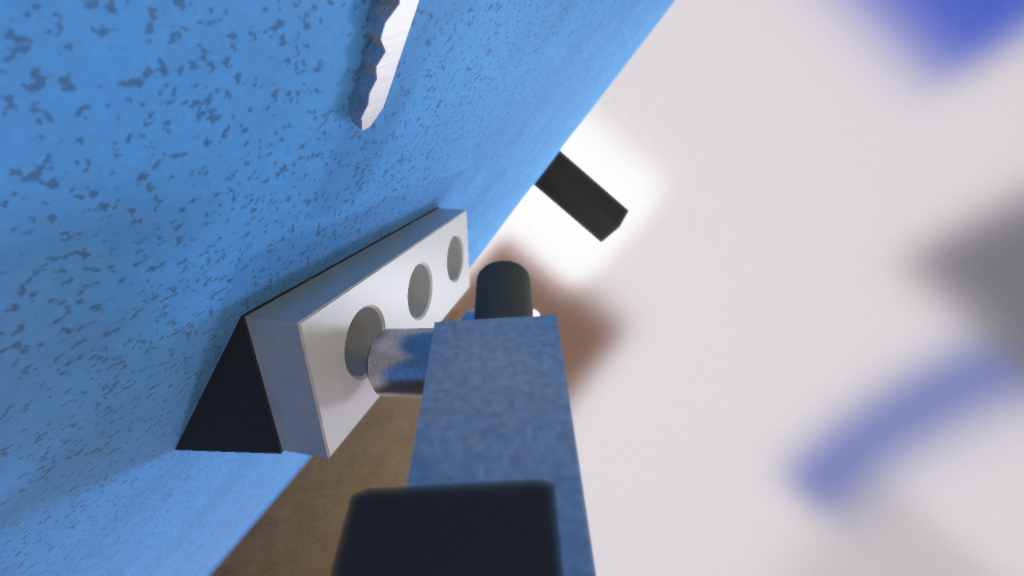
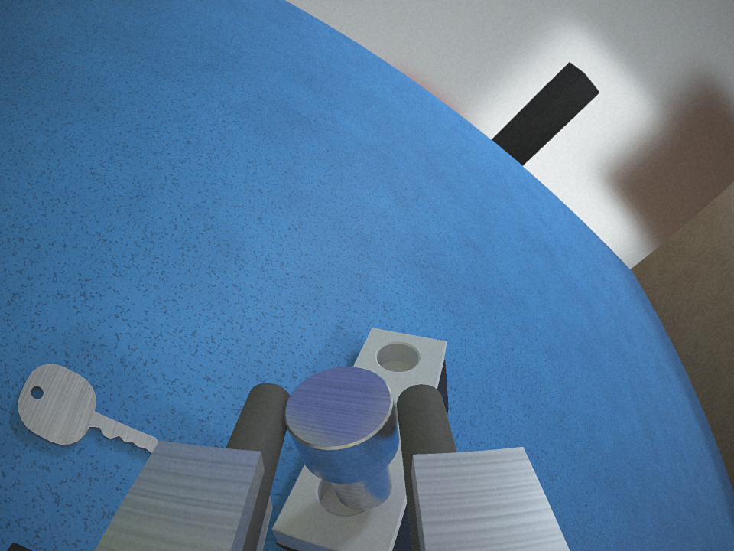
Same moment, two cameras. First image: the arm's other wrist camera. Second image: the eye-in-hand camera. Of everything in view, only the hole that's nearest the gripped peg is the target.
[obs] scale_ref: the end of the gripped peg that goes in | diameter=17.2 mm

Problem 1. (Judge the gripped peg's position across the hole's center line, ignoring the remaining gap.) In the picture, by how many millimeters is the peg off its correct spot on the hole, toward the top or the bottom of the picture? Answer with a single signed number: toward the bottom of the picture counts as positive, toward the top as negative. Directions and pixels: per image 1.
+5 mm
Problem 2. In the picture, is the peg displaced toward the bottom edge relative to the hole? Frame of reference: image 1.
Yes
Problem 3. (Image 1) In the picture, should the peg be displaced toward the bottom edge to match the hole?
No
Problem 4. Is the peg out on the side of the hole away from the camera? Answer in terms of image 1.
Yes
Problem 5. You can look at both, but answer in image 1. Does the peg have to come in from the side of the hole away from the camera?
Yes
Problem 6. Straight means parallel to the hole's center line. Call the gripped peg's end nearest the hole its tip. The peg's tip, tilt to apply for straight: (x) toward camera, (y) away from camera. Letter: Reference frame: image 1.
x
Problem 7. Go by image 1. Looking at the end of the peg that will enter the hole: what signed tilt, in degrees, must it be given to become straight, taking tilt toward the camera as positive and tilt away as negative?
7°
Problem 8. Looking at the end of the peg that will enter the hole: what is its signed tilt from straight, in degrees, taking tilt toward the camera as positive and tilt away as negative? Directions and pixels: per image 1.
-7°
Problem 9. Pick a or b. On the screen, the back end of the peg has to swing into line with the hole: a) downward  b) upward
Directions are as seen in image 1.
a
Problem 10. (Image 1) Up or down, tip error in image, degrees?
Down 6°
